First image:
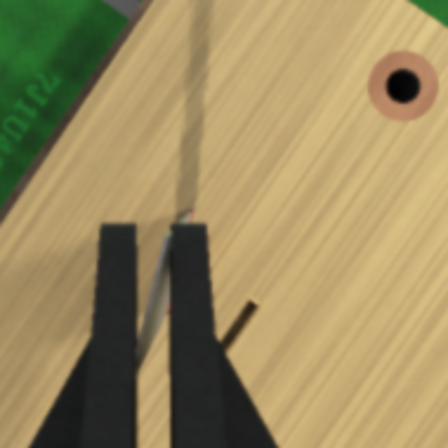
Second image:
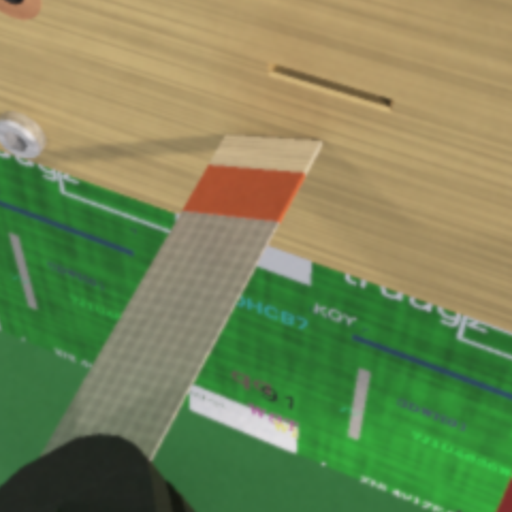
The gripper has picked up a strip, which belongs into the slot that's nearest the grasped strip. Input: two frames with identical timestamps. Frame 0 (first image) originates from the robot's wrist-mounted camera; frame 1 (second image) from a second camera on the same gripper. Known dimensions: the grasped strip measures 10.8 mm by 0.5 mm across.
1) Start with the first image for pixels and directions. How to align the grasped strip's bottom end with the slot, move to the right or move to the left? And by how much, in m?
0.0046 m right
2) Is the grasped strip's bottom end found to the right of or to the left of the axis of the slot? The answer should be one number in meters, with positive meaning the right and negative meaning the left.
-0.0046
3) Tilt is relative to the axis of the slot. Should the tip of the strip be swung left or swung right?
It should be swung left.
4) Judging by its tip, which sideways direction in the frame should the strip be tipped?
Left
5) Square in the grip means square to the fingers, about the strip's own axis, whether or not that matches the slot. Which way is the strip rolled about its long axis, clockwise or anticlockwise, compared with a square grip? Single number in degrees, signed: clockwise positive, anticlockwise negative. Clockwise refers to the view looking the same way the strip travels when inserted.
14
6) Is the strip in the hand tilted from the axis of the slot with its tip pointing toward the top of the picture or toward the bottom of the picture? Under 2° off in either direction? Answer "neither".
neither
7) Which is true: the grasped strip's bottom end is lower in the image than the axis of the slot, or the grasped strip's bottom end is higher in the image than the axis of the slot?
higher
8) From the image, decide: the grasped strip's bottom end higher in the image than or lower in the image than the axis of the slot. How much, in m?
0.0096 m higher
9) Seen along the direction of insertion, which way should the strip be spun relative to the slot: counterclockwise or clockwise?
It should be spun clockwise.
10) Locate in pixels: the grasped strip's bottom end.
[181, 257]
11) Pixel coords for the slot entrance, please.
[224, 345]
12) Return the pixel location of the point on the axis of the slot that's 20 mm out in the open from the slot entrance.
[229, 378]
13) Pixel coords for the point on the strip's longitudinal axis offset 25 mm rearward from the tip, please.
[169, 276]
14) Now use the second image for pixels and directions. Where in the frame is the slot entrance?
[329, 87]
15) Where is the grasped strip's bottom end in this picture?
[272, 139]
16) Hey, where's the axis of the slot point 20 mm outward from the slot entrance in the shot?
[234, 253]
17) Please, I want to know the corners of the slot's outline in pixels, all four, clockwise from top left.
[271, 65], [390, 101], [388, 109], [270, 73]
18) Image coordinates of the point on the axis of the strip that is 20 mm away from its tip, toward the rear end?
[183, 299]
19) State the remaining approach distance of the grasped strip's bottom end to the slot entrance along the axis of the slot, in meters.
0.0002 m
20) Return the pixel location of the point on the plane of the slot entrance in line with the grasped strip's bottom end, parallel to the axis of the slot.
[273, 137]
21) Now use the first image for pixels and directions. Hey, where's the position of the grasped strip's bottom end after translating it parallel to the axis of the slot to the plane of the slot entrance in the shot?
[181, 257]
